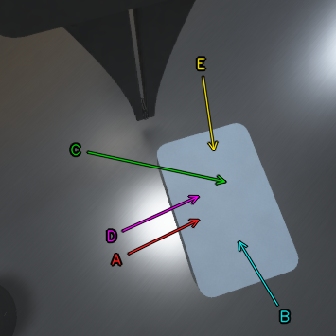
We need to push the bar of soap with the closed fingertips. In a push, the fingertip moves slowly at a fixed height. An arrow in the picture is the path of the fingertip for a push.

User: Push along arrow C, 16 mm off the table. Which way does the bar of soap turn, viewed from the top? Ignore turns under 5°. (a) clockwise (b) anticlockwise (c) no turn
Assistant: a
